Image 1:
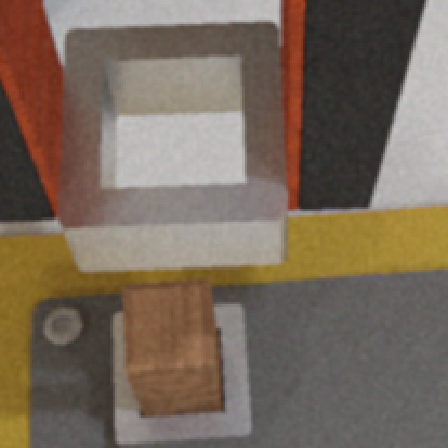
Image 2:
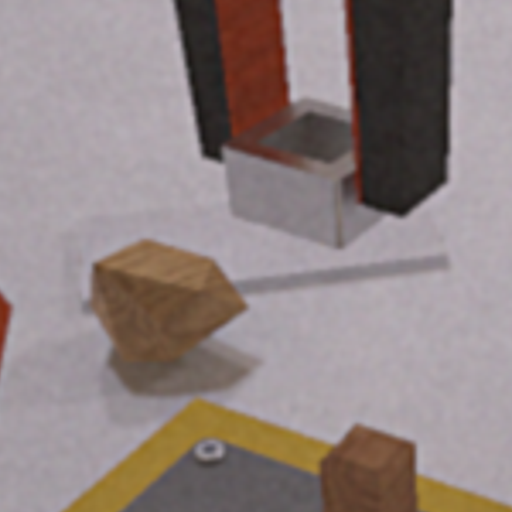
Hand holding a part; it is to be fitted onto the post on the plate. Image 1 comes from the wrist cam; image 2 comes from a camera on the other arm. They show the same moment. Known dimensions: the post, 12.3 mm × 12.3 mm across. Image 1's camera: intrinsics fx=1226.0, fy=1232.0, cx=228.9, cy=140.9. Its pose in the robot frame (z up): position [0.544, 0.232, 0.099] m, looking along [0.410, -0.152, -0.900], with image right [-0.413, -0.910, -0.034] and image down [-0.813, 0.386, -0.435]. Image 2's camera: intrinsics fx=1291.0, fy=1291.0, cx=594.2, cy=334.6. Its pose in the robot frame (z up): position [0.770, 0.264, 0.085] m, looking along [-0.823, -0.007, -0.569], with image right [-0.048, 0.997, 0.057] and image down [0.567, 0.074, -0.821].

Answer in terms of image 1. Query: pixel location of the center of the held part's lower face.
(180, 172)
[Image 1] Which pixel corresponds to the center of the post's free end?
(167, 320)
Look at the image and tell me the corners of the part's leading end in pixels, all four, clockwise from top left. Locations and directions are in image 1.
(81, 86), (278, 78), (287, 265), (76, 273)
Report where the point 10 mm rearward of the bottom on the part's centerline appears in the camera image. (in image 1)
(173, 128)
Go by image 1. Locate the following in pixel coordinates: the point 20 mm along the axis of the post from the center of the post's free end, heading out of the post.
(154, 270)
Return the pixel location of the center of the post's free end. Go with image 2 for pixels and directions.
(367, 446)
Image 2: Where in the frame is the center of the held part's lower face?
(324, 204)
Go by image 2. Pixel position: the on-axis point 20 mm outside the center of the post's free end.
(362, 353)
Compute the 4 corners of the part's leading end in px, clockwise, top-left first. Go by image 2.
(227, 215), (309, 162), (417, 194), (341, 252)
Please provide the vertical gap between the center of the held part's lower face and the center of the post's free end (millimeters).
47.0 mm
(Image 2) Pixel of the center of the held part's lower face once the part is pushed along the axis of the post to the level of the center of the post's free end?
(340, 438)
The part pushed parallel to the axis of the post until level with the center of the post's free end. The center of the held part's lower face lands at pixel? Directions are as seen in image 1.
(204, 315)
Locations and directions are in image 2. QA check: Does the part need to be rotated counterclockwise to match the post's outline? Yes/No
Yes
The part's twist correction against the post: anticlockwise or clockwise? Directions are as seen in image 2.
The twist correction is anticlockwise.
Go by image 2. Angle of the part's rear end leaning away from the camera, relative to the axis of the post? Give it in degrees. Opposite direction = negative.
0
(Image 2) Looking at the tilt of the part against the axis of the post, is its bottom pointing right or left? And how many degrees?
0 degrees
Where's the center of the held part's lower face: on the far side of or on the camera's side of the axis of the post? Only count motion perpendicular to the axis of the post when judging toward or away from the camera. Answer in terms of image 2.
far side
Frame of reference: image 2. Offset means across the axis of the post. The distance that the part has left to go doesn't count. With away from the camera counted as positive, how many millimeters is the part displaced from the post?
2.6 mm
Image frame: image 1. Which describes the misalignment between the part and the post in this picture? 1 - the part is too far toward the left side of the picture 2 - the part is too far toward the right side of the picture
2
